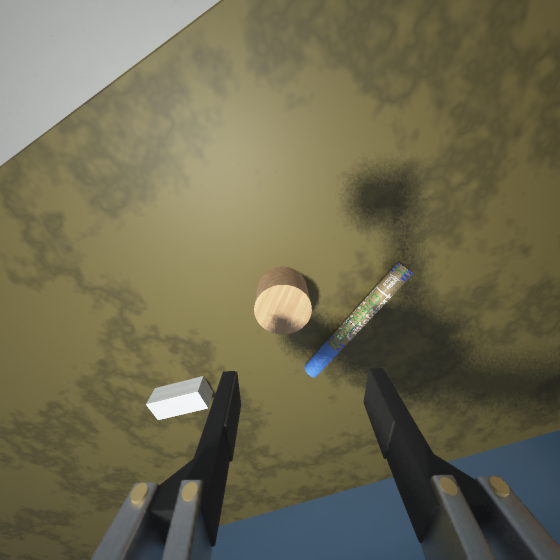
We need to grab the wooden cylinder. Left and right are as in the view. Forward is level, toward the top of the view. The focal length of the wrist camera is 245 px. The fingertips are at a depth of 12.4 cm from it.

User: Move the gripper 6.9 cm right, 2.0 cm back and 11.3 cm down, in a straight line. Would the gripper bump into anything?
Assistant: Yes

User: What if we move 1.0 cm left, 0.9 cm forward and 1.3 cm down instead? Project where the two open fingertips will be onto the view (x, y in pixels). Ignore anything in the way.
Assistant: (222, 357) and (341, 355)

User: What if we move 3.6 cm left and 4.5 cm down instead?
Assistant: (195, 334) and (290, 332)

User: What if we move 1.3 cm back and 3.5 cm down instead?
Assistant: (248, 359) and (345, 357)

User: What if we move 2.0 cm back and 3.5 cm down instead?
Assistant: (249, 367) and (344, 365)

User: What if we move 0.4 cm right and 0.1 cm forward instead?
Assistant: (247, 387) and (374, 385)

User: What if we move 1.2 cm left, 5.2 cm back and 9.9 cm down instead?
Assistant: (245, 343) and (311, 342)

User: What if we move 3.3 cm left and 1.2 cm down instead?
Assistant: (183, 370) and (299, 368)

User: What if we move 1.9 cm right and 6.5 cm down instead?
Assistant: (277, 317) and (362, 315)
